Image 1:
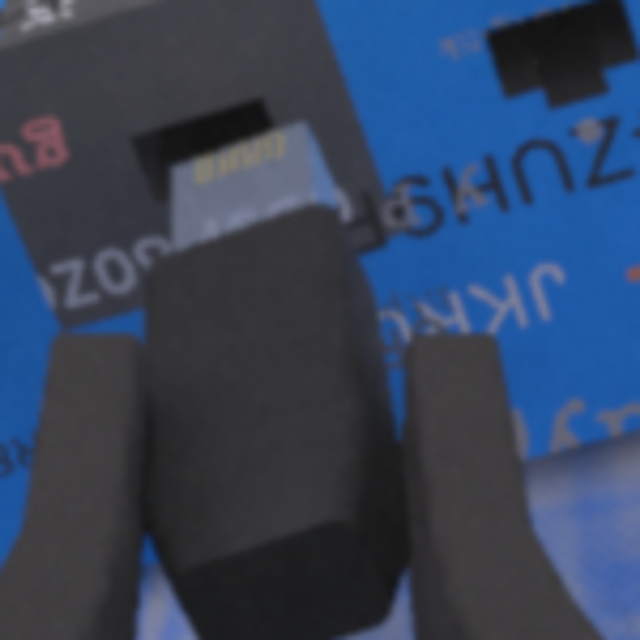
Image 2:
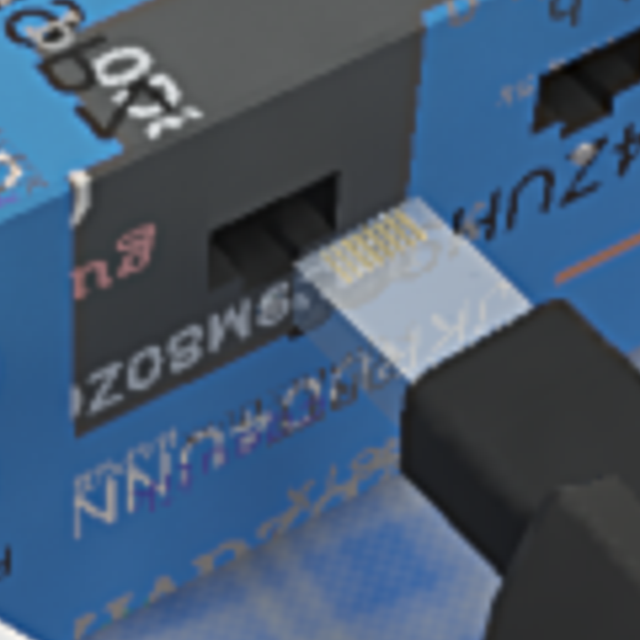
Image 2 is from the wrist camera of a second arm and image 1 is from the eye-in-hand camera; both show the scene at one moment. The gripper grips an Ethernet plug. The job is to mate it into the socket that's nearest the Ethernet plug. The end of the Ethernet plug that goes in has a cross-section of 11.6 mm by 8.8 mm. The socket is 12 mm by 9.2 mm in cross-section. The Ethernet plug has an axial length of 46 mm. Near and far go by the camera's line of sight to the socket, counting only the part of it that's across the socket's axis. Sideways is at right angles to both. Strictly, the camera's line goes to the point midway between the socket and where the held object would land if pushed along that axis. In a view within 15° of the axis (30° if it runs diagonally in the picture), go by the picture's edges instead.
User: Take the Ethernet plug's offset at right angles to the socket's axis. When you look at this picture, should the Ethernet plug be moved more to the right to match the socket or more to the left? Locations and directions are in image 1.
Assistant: left

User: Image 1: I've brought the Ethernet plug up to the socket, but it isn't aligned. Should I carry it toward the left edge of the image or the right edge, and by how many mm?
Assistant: The left edge, 3.7 mm

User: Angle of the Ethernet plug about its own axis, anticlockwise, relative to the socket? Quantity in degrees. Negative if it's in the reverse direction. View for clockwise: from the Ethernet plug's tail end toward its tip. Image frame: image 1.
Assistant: +2.9

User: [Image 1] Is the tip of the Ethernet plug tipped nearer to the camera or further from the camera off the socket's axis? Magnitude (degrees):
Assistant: 0.6 deg further

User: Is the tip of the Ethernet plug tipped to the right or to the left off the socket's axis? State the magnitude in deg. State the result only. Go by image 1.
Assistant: 1.4 deg left

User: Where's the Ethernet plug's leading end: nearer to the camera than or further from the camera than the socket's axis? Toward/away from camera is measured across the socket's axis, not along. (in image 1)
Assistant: Nearer

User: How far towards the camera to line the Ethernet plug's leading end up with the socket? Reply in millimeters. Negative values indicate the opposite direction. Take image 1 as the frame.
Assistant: -0.9
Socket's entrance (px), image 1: (208, 150)
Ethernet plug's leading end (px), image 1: (253, 175)
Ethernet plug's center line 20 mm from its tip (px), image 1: (264, 327)
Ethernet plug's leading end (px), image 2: (354, 256)
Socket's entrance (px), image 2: (273, 231)
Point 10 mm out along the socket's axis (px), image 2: (350, 314)
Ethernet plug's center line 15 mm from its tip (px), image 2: (478, 382)
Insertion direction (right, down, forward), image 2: [-0.53, -0.62, 0.57]
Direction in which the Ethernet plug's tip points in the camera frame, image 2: [-0.55, -0.61, 0.57]
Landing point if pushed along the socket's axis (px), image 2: (314, 214)
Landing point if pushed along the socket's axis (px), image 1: (252, 141)
